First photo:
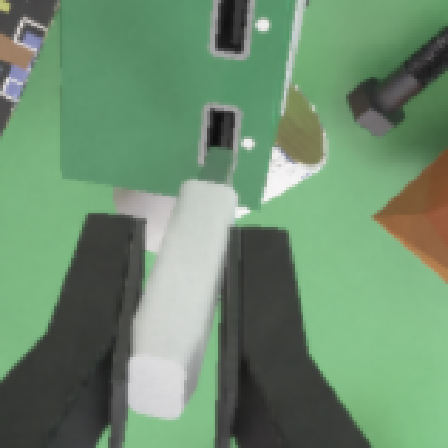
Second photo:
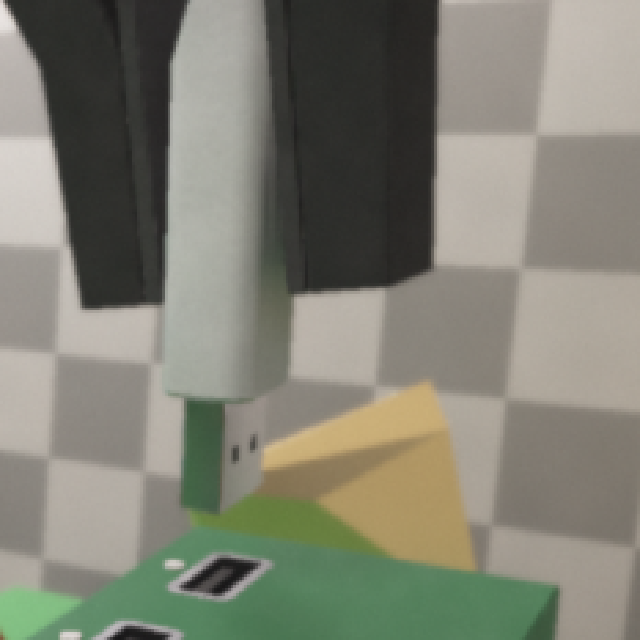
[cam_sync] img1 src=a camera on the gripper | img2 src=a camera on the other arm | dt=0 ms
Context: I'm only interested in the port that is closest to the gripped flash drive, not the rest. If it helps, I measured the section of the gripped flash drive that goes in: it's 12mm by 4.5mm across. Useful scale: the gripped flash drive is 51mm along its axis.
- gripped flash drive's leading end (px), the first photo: (219,175)
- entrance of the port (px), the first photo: (219,138)
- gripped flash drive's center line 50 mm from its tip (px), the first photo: (157,383)
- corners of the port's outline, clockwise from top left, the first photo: (209,107), (236,111), (230,168), (204,163)
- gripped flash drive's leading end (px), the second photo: (221,497)
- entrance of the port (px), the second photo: (221,575)
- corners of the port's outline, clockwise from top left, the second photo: (175,588), (220,555), (264,563), (221,597)
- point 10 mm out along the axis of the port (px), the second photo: (224,484)
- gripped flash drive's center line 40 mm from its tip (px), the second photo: (238,110)
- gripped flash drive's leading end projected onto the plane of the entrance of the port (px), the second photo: (218,566)
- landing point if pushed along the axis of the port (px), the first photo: (225,151)

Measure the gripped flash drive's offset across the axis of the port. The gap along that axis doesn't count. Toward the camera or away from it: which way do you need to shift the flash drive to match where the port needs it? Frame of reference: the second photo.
Toward

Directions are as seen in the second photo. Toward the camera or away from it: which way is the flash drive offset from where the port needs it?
Away

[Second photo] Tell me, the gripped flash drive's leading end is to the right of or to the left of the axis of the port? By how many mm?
left, 0.3 mm

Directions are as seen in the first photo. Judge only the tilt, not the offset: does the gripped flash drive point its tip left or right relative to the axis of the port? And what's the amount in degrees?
right, 1°
